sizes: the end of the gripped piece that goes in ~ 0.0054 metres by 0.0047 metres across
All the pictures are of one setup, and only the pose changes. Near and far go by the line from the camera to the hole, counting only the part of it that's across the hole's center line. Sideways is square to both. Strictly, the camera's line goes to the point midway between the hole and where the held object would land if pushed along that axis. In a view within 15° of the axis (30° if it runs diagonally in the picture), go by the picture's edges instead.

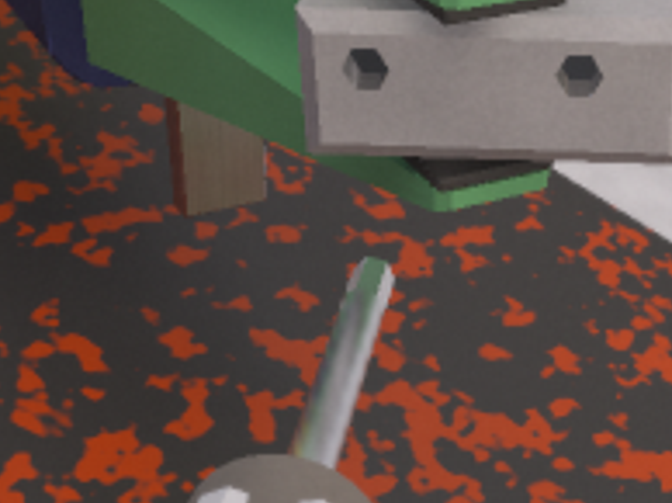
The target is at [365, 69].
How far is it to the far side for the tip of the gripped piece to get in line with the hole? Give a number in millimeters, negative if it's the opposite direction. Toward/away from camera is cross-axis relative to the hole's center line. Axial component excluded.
-24.7
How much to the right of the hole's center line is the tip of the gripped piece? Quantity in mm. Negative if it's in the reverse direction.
+9.3

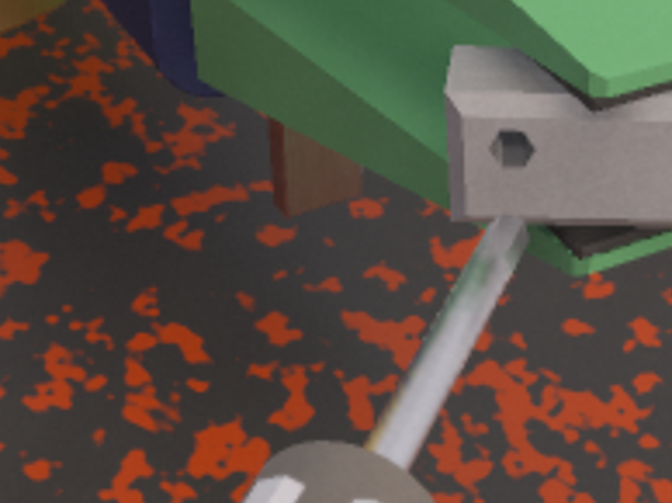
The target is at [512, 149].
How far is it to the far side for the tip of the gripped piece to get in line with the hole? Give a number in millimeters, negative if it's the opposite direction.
-8.2
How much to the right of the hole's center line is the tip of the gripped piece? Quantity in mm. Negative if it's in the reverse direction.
+0.8

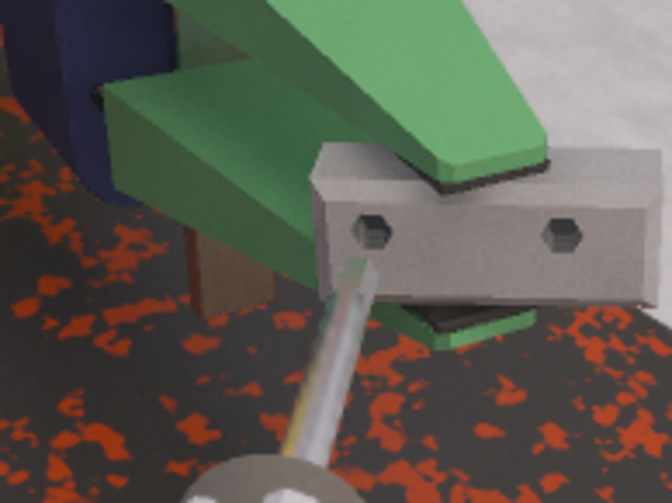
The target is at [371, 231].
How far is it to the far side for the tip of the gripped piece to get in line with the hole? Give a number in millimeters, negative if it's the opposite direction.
0.0
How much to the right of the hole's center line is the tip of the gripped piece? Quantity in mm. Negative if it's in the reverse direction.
0.0

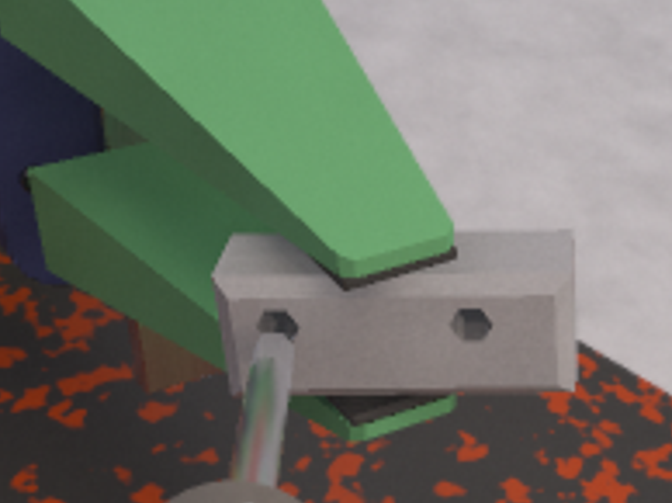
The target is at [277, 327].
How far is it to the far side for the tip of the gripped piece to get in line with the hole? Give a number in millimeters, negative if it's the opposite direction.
-1.1
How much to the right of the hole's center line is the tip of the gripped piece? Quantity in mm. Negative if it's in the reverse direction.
+0.6

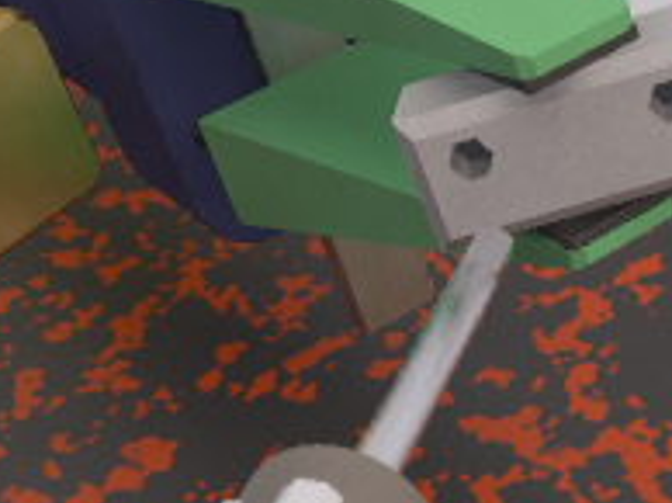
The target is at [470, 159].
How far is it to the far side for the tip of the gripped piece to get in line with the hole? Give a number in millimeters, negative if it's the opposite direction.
-9.3
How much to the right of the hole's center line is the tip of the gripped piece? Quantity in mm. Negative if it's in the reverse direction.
+4.8

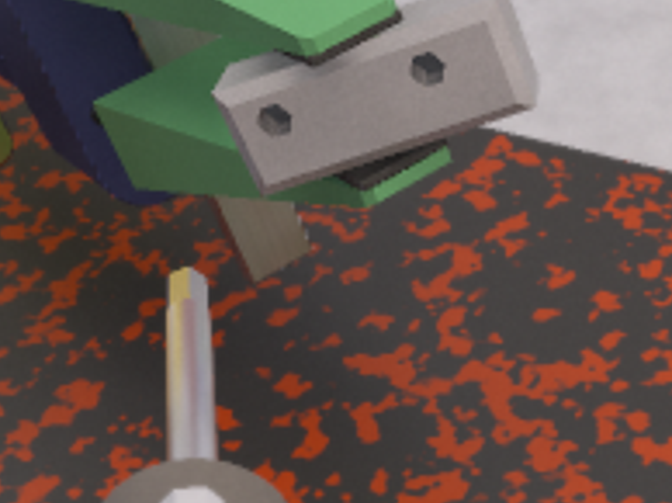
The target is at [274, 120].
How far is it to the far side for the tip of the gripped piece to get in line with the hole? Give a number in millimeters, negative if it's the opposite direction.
-1.1
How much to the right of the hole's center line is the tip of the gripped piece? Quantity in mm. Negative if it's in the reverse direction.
-1.0

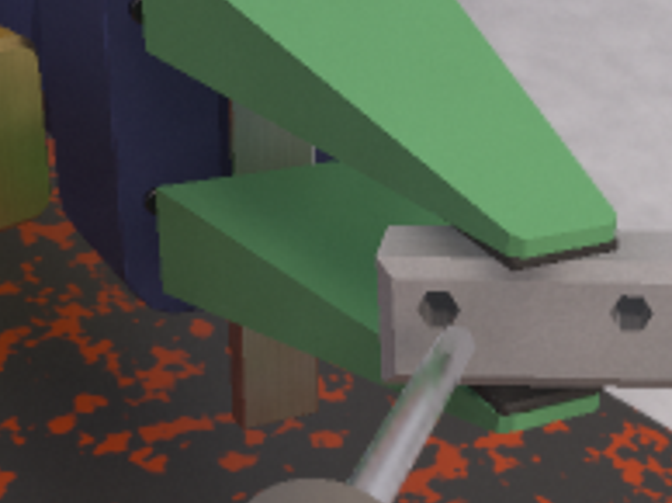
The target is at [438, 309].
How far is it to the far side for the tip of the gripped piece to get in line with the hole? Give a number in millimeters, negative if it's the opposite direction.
-1.8
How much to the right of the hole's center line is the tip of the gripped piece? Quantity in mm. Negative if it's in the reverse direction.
+3.4

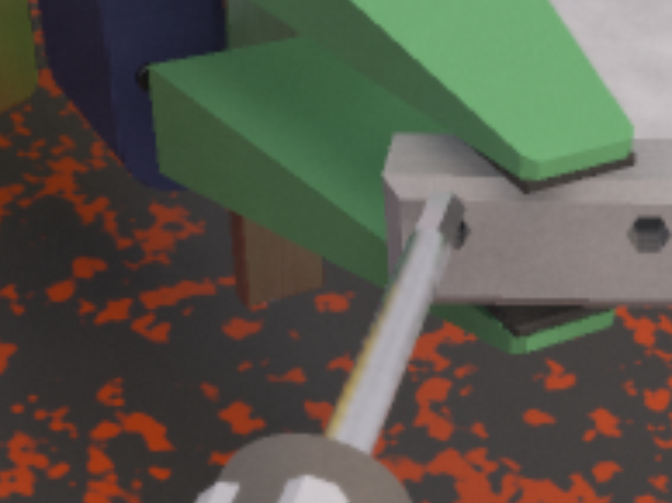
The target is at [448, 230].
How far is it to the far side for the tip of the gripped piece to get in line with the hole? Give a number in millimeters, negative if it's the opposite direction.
+4.9
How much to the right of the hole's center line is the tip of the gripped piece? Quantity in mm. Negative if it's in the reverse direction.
-0.9
